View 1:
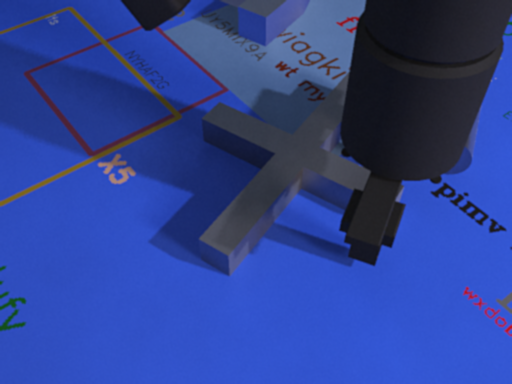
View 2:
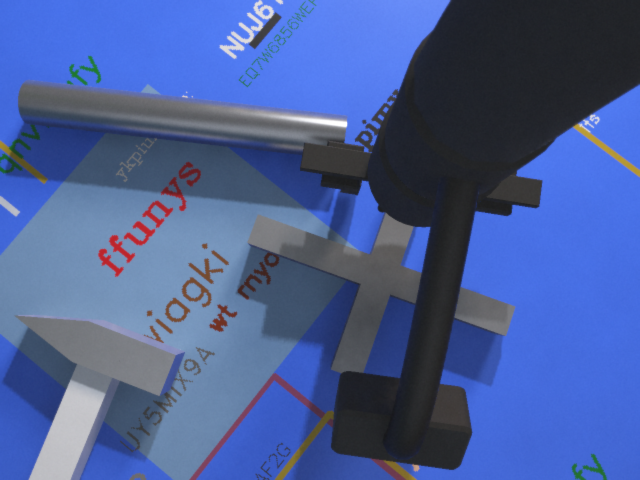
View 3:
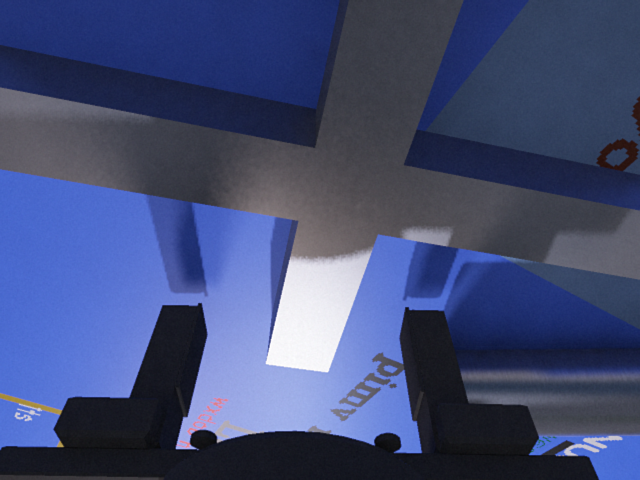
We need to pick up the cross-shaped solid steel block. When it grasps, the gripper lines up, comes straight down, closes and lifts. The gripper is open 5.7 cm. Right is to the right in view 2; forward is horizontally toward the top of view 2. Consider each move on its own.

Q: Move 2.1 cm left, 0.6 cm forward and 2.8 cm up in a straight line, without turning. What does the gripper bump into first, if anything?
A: Nothing

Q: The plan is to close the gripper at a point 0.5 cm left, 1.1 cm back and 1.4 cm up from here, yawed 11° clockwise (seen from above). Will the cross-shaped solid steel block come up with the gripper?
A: No

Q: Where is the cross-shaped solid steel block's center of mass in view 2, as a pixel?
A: (379, 275)

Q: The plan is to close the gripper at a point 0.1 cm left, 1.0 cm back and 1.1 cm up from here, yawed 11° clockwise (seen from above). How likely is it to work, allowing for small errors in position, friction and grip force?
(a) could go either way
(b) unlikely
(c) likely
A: a

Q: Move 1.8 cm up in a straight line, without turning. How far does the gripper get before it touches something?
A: All the way

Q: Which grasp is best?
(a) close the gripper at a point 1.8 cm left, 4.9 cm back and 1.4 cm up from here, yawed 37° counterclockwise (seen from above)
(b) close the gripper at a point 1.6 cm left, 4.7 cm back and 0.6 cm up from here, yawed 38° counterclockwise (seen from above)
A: (b)

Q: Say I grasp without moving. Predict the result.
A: It swings in the fingers, since they grip too far from its center of mass.

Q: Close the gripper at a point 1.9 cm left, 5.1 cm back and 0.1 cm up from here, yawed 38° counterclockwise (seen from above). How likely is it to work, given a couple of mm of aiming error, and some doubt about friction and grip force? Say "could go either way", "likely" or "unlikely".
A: likely

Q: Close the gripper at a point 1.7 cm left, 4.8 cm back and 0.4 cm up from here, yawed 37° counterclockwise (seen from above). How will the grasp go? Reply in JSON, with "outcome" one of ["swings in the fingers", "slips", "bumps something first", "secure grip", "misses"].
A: {"outcome": "secure grip"}

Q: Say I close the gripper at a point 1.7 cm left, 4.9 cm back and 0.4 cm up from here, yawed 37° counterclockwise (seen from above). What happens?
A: It's held firmly, and lifts cleanly.

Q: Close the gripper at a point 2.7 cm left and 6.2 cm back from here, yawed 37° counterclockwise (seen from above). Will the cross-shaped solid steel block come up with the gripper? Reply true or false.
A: false
